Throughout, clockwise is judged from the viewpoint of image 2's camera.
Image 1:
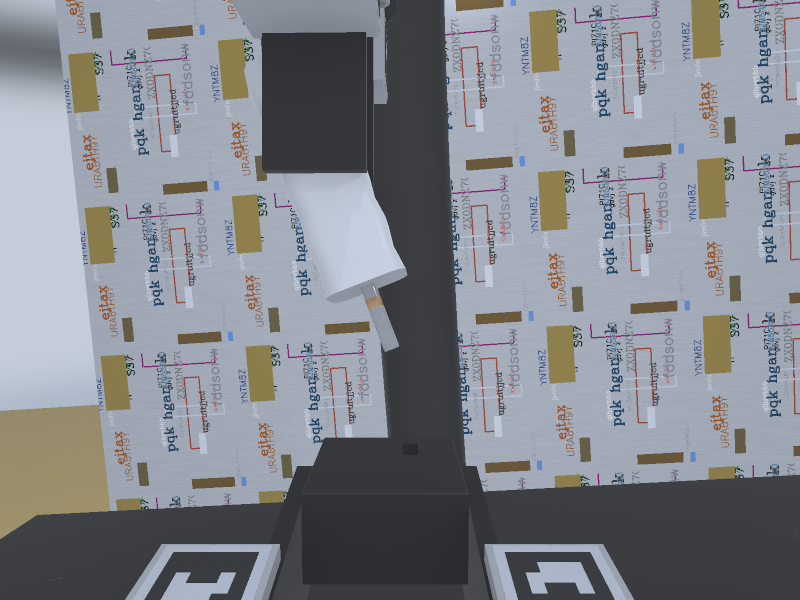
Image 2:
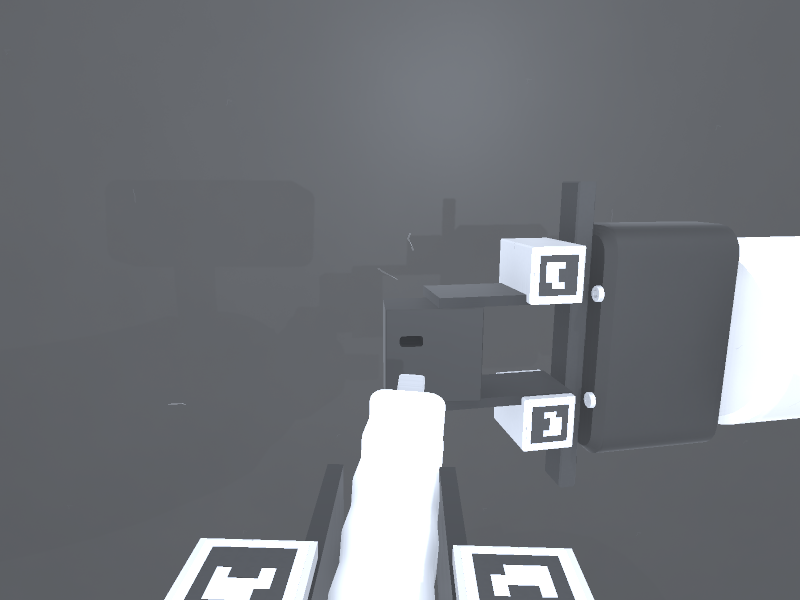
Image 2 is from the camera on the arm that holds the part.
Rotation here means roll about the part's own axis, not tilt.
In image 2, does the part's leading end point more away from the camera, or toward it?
away
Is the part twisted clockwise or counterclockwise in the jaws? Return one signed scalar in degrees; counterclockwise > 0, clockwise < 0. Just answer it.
-0.1
